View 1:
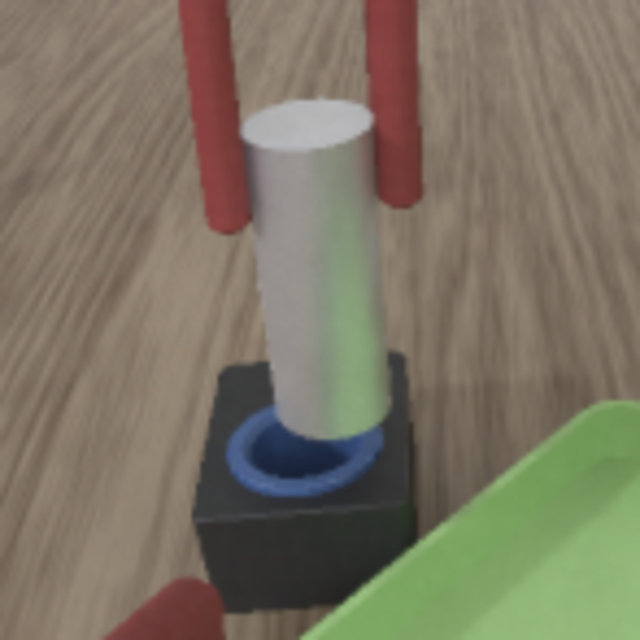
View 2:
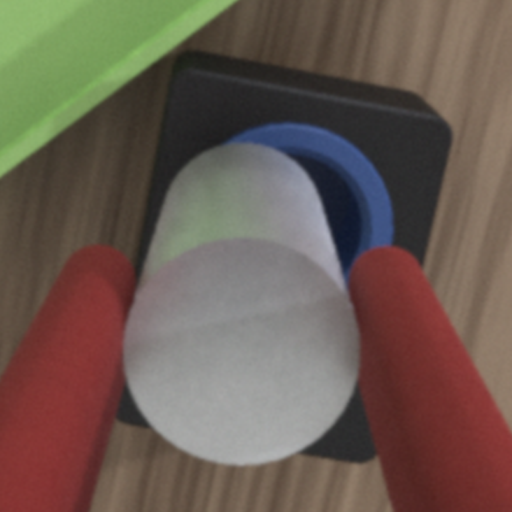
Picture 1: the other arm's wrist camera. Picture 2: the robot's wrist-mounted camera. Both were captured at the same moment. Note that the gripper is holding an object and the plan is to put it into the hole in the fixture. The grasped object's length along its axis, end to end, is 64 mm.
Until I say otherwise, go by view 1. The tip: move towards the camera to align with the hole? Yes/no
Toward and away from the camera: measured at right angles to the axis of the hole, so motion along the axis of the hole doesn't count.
no
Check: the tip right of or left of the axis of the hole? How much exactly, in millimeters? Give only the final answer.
right, 7 mm
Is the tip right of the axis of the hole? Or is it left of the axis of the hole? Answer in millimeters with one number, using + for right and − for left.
7
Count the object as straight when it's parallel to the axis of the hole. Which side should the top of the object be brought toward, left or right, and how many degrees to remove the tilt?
Left, 2°
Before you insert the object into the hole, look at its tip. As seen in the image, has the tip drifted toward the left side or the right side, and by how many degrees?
The left side, 2 degrees
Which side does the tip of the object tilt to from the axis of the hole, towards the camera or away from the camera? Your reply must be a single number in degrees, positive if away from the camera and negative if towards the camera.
2
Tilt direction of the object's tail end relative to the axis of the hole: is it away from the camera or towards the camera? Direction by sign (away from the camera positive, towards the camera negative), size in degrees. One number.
-2
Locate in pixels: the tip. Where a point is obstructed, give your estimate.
(333, 404)
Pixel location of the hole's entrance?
(303, 440)
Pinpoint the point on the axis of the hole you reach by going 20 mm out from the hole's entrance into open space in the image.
(291, 362)
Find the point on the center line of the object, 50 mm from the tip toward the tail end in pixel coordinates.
(312, 190)
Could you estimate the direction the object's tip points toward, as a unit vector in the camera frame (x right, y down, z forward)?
[-0.01, 0.74, 0.67]
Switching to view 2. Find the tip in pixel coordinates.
(242, 222)
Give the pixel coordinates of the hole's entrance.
(286, 230)
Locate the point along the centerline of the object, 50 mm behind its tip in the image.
(241, 315)
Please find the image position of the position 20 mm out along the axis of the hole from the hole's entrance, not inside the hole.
(294, 265)
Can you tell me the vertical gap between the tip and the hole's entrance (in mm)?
10 mm
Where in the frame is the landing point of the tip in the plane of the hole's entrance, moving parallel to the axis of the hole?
(240, 206)
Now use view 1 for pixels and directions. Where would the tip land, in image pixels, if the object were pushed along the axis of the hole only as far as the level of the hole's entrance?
(339, 444)
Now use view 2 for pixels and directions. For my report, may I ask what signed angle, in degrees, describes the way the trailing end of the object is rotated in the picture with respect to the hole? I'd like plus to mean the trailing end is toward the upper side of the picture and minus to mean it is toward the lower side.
+2°
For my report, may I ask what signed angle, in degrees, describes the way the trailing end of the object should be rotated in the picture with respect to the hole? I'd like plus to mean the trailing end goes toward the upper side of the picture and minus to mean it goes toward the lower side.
-2°
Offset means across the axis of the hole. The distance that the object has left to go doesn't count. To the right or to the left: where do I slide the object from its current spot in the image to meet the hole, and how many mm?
To the right, 7 mm
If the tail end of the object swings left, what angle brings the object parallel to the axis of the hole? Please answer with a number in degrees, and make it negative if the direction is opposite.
-1
